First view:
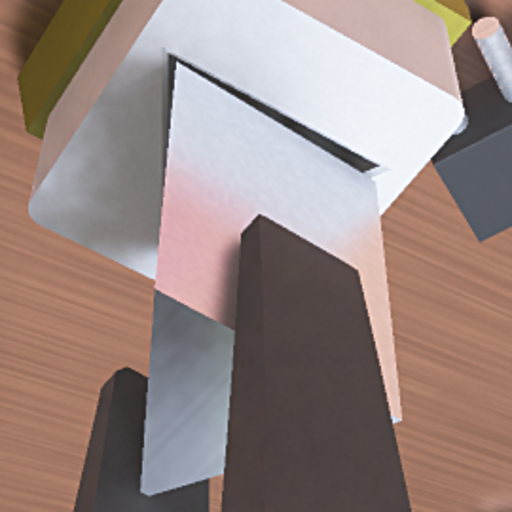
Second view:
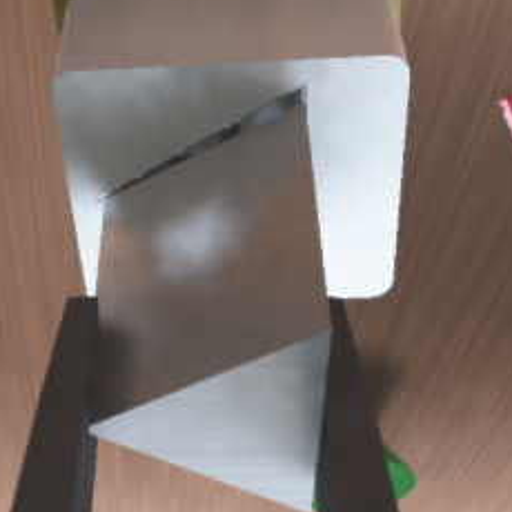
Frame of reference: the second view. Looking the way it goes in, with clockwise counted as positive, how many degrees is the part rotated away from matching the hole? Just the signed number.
+3.3

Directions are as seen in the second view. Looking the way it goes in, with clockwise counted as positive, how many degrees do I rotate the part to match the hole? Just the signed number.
-3.3
